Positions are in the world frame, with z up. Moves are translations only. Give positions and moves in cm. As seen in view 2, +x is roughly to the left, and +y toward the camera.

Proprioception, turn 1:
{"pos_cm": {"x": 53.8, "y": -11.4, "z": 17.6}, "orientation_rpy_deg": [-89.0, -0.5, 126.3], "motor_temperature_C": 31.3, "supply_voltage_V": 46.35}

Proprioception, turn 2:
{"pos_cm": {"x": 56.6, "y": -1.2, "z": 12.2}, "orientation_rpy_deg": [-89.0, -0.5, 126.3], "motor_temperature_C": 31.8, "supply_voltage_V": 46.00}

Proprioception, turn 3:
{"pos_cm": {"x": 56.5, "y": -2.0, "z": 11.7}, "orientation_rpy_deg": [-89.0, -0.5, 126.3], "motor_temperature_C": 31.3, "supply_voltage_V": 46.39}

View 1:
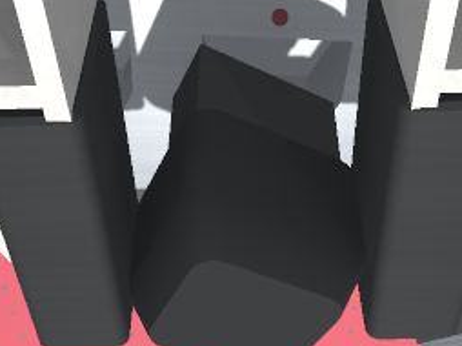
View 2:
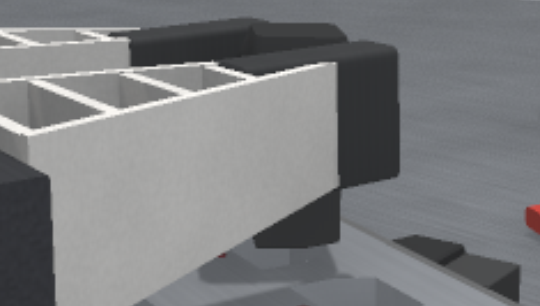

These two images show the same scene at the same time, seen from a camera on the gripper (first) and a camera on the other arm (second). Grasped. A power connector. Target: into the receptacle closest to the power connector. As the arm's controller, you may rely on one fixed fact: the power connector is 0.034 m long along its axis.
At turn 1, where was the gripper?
{"x": 53.8, "y": -11.4, "z": 17.6}

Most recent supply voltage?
46.39 V

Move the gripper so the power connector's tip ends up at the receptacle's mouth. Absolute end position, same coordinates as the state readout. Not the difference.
{"x": 56.8, "y": -2.2, "z": 11.4}
